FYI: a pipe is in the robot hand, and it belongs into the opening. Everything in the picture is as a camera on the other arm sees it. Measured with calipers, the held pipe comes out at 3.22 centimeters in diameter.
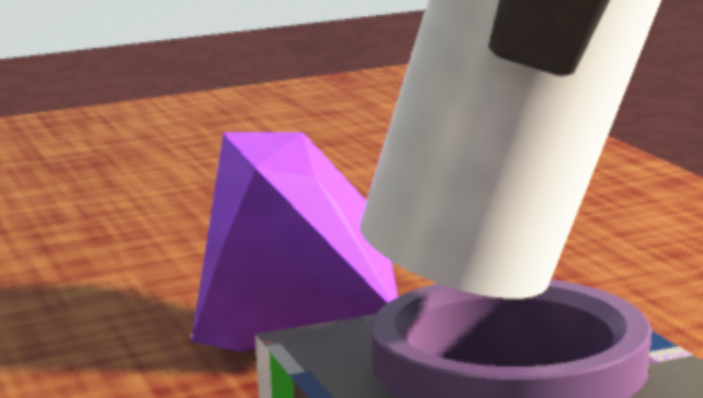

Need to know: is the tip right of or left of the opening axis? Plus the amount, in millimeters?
Left, 9.1 mm
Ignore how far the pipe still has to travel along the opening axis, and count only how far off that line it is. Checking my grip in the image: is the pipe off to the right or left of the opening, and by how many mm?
Left, 9.1 mm
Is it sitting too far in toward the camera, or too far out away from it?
Too far out away from it
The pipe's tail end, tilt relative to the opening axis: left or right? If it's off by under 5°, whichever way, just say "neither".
Right
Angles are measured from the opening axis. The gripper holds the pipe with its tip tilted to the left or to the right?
The tip is tilted to the left.
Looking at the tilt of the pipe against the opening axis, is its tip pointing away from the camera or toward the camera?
Away
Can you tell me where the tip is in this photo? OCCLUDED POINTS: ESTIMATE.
[453, 251]
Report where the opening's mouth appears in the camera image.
[508, 321]
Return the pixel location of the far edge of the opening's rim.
[507, 286]
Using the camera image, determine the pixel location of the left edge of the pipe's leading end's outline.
[359, 223]
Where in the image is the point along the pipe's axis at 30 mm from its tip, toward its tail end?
[515, 74]
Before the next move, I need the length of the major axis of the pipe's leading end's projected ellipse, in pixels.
198 px
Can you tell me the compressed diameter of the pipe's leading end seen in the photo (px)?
66 px
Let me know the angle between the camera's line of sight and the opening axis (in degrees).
68.6°
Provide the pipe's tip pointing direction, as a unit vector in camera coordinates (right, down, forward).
[-0.25, 0.86, 0.46]
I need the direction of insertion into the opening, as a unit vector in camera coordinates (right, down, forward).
[0.05, 0.92, 0.40]
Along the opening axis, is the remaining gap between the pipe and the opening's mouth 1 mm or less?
No
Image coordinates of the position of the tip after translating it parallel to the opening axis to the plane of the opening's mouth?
[453, 314]
